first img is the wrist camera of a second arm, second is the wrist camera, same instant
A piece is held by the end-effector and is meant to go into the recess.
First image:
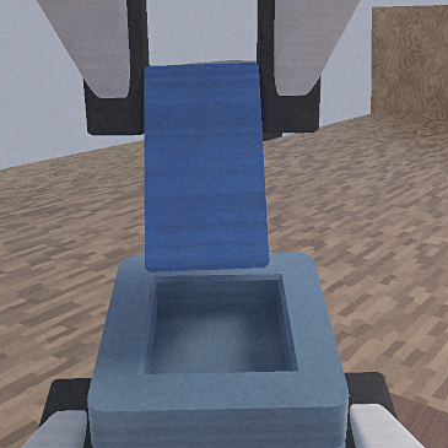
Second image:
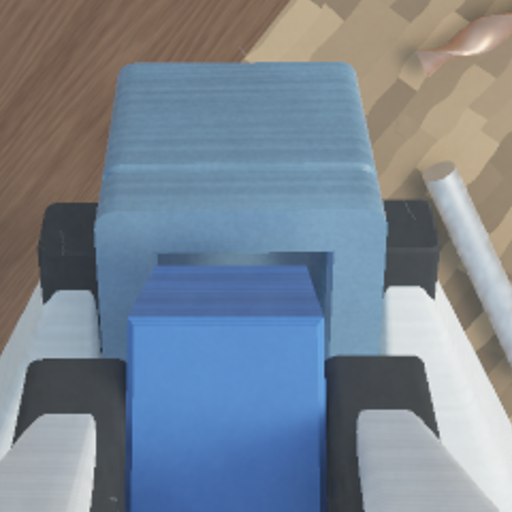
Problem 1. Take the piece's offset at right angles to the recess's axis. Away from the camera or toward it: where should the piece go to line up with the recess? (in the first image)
Toward it

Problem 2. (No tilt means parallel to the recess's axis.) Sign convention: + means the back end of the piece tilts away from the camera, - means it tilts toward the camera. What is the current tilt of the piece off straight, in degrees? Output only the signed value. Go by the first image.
+34

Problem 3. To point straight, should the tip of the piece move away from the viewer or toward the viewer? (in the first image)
away

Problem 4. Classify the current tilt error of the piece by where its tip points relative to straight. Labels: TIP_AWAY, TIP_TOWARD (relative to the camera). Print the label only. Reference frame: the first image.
TIP_TOWARD

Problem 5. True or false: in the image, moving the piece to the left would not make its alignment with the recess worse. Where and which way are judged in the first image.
False

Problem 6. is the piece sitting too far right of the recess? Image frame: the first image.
no

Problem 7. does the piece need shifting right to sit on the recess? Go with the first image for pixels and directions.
yes
